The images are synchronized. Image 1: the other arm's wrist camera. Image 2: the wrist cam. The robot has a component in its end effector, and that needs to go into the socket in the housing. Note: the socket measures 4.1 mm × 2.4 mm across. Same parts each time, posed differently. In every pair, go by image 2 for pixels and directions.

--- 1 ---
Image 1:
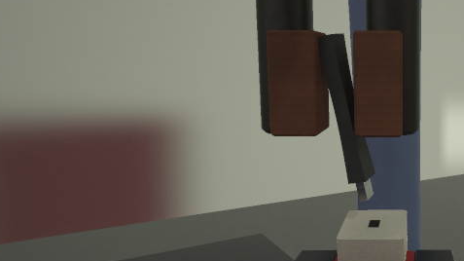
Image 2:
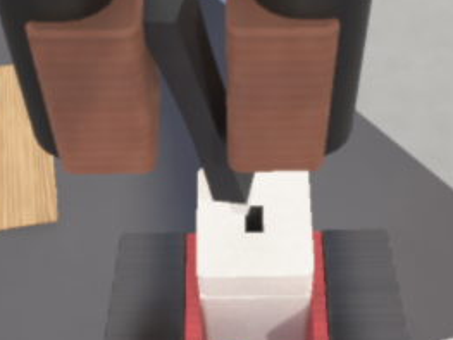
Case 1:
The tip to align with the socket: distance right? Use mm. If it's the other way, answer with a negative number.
1.4
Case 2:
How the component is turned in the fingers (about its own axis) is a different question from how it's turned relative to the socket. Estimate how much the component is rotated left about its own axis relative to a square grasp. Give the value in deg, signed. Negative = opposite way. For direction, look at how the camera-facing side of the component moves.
15
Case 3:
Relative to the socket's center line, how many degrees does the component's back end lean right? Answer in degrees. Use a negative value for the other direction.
-11
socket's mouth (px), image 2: (254, 219)
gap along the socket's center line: 7.2 mm

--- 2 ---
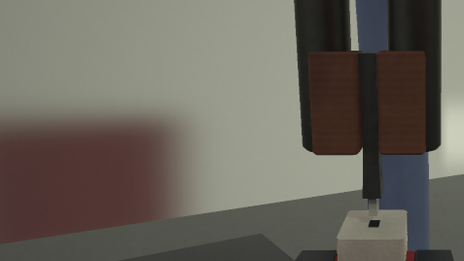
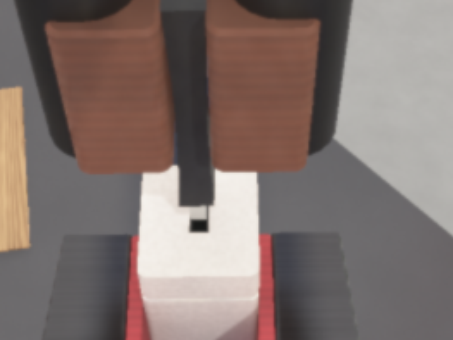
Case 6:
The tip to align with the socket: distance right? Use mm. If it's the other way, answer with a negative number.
0.0
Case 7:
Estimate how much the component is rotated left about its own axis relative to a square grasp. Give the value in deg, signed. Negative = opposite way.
0
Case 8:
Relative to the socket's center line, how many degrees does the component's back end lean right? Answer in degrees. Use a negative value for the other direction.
0
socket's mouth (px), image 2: (199, 218)
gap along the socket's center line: 2.7 mm

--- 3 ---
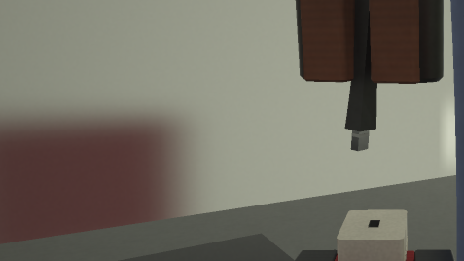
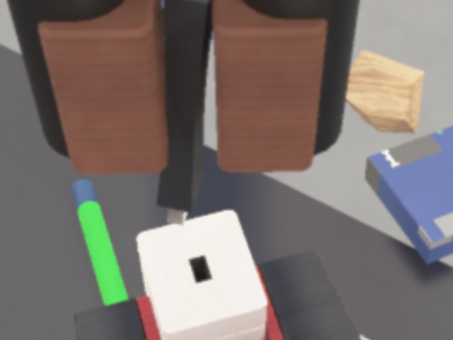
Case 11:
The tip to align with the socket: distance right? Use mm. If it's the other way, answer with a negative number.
2.3
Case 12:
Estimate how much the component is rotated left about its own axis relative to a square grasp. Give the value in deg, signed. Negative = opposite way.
13
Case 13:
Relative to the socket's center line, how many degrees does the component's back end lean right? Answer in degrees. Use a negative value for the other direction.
5
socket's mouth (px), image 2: (200, 269)
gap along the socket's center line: 19.1 mm

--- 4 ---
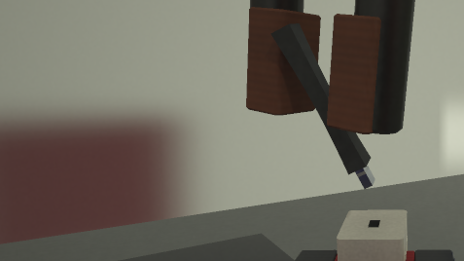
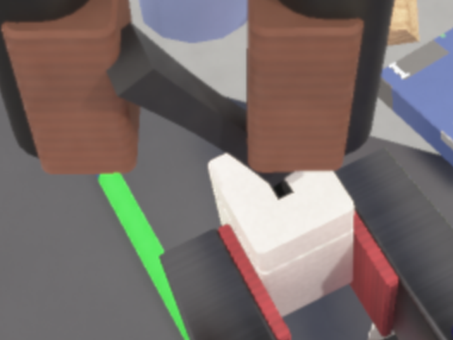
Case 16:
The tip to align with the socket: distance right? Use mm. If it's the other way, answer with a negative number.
-2.0
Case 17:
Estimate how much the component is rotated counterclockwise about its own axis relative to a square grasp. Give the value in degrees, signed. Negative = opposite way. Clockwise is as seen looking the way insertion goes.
26
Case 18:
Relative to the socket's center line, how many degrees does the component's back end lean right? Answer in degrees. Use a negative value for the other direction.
-23
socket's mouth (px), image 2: (279, 185)
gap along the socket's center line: 11.8 mm

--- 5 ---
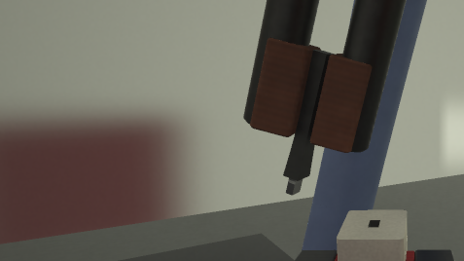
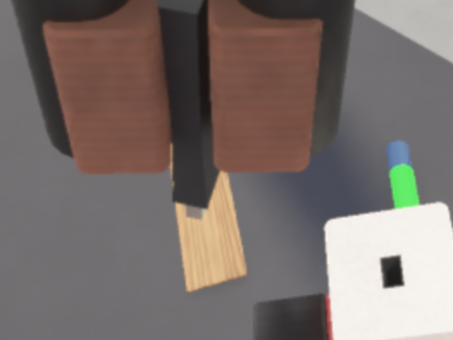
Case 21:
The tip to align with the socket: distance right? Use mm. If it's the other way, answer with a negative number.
18.4
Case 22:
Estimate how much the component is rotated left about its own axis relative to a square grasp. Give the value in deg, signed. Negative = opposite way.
15
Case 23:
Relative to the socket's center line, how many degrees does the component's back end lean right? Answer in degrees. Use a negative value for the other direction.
15
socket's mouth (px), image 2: (391, 271)
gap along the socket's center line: 4.0 mm
